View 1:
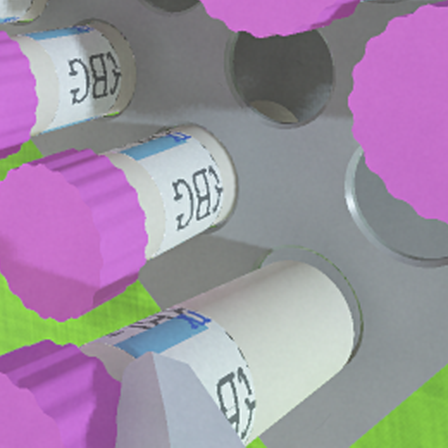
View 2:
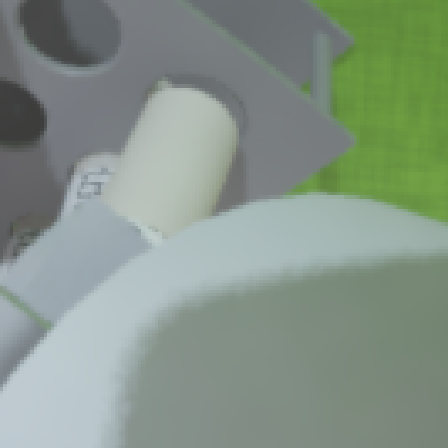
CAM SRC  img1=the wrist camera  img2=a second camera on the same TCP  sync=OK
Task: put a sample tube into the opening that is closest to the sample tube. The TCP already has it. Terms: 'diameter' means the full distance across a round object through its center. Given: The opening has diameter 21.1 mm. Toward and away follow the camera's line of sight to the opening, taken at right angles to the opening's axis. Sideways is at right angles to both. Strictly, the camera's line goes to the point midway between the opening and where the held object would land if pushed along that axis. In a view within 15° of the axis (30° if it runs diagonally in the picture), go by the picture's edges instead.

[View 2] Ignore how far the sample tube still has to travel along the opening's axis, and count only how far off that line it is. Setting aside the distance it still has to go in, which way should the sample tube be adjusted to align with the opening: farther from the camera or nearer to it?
Farther

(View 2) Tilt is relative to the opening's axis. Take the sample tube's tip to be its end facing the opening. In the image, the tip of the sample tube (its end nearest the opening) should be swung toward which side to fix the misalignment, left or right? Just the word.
left
